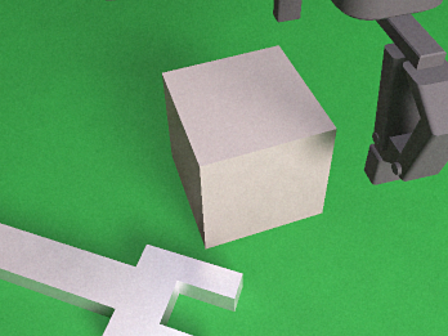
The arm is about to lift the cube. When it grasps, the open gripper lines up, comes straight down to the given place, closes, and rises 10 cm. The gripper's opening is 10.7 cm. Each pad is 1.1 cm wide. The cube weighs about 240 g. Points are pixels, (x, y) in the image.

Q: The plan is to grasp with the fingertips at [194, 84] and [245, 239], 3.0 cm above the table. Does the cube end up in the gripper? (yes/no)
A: yes
